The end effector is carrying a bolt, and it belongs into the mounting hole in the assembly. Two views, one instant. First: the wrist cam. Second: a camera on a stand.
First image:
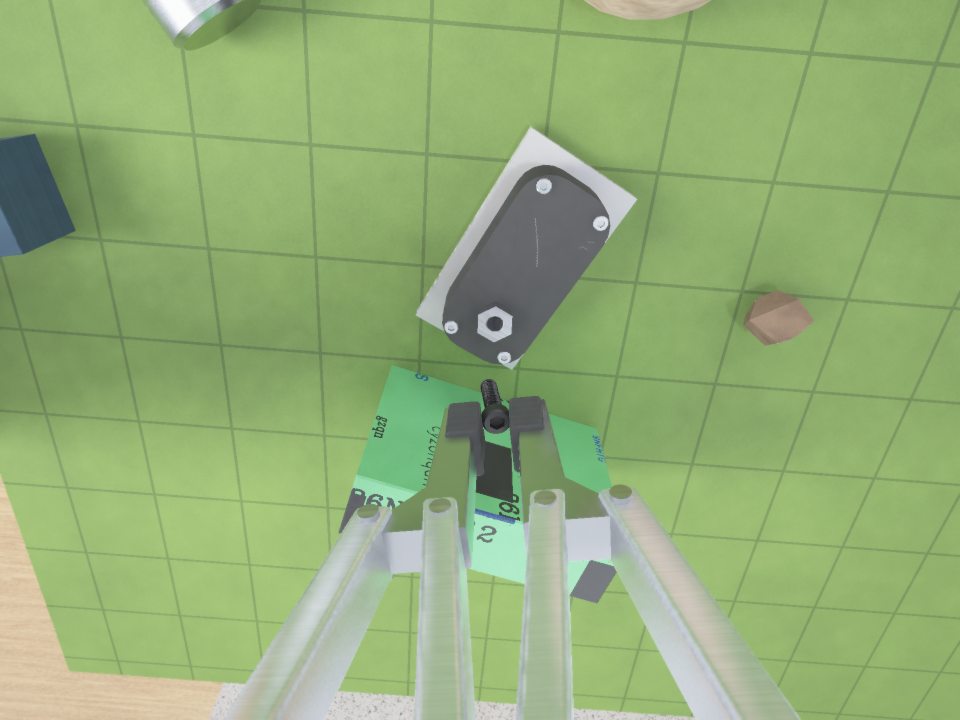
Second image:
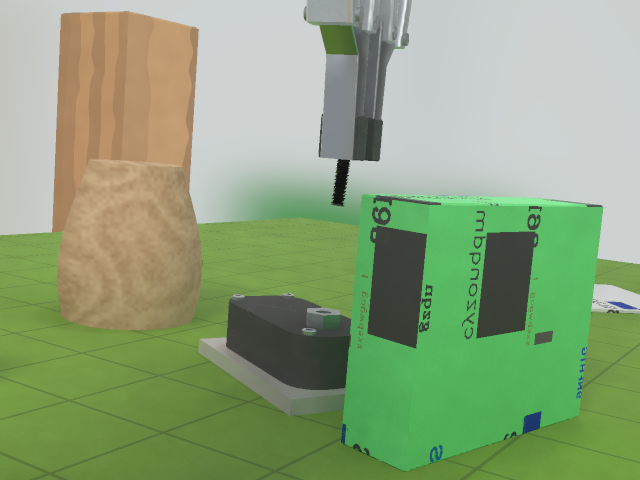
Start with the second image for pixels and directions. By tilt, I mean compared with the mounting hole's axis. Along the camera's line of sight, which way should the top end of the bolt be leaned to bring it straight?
Toward the camera
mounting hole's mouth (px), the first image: (494, 324)
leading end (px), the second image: (337, 205)
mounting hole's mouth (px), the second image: (323, 311)
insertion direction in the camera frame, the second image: [-0.08, 0.99, 0.12]
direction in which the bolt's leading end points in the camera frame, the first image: [-0.10, -0.46, 0.88]

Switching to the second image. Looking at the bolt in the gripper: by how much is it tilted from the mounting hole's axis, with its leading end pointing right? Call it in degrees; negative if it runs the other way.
-3

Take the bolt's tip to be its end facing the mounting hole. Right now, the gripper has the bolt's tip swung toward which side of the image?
Left
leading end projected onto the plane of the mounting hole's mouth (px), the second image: (328, 313)
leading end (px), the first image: (488, 385)
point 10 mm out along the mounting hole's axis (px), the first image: (494, 336)
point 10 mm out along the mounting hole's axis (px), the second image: (325, 283)
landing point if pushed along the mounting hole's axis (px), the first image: (489, 332)
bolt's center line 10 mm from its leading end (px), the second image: (341, 176)
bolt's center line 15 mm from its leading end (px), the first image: (494, 412)

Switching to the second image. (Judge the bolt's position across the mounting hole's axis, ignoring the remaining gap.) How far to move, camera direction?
2.9 mm away from the camera.

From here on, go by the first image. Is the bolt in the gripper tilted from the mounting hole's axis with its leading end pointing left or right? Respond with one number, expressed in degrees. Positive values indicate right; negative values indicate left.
-7

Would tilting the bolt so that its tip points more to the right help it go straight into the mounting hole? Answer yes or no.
yes
